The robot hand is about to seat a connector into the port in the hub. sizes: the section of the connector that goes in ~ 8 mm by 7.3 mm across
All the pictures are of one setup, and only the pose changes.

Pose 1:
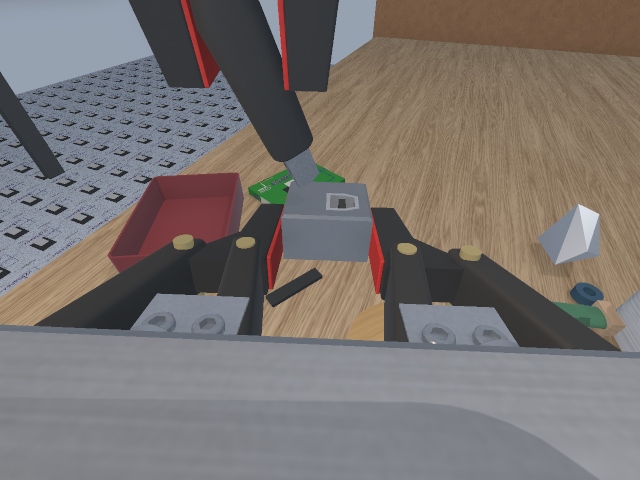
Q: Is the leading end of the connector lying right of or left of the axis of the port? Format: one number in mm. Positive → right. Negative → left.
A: -12
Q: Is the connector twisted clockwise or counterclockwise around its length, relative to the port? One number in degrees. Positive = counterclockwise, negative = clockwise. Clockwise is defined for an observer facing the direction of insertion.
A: 28
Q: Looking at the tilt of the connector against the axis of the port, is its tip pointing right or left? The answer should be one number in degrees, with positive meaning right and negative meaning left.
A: 17
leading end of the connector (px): (305, 175)
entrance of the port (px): (342, 201)

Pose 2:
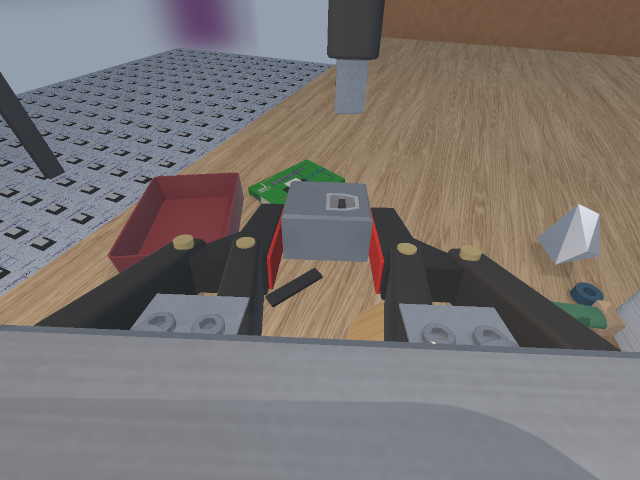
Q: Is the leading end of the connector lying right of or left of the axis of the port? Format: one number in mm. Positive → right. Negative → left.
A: 0
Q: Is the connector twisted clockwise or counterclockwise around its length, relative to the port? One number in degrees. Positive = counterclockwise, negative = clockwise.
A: 0
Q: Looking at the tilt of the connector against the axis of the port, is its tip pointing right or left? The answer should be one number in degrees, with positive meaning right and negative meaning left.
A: 0
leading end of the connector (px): (348, 110)
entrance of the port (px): (342, 201)
